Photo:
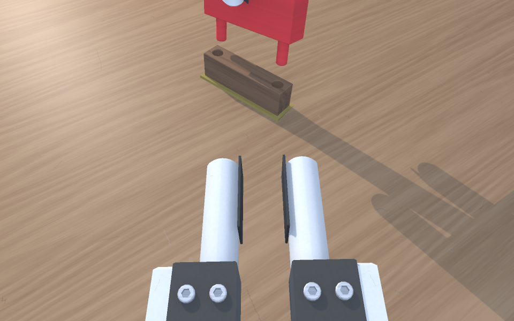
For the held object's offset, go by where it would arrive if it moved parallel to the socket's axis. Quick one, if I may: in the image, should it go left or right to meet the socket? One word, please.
left

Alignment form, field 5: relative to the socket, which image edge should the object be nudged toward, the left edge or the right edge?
Left edge

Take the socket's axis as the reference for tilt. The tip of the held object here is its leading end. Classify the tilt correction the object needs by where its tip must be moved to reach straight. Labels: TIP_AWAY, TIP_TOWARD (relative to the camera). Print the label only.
TIP_AWAY

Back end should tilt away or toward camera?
toward

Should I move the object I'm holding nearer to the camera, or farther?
I should move it nearer.

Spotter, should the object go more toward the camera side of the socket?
Yes

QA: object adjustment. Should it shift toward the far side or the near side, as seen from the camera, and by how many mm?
Near side, 3 mm

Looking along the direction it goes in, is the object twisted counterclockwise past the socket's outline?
No.

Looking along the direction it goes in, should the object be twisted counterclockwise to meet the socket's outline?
Yes.

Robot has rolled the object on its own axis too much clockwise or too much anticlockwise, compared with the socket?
clockwise
